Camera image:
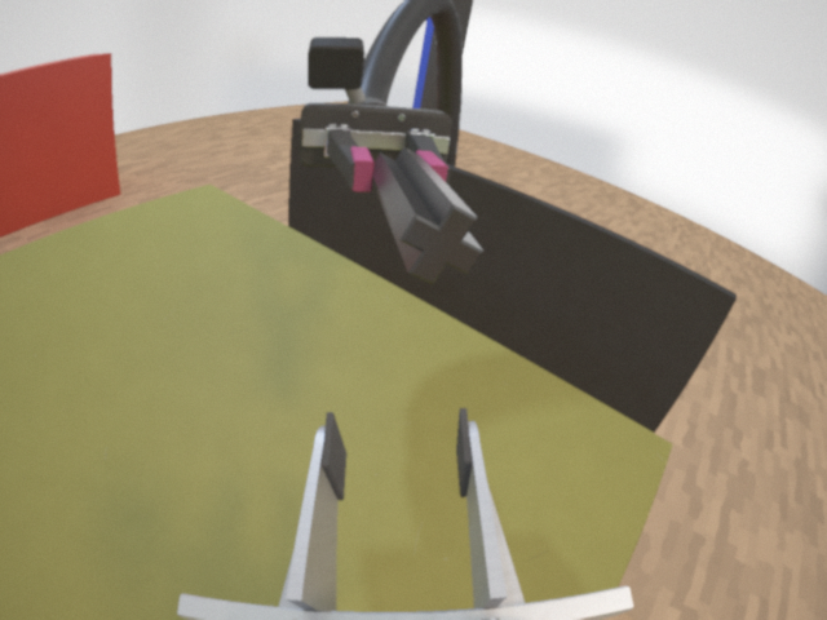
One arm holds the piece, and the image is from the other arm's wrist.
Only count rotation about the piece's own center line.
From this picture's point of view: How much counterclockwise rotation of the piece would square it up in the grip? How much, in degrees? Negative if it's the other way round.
25
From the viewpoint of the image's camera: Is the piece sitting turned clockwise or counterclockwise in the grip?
Clockwise
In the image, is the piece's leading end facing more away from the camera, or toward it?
Toward
